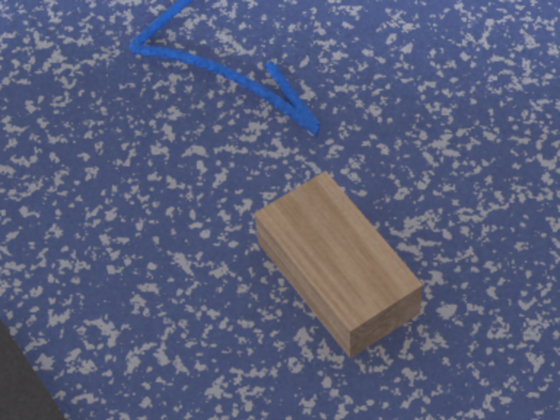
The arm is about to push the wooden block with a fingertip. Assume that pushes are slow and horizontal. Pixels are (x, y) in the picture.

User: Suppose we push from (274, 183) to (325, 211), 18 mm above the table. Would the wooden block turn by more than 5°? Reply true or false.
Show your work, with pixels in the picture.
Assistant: In the picture, it goes mostly right.
The center of mass is at (337, 263).
The push's line passes above the center of mass.
Pushing right, above the center of mass, turns it clockwise.
Answer: true
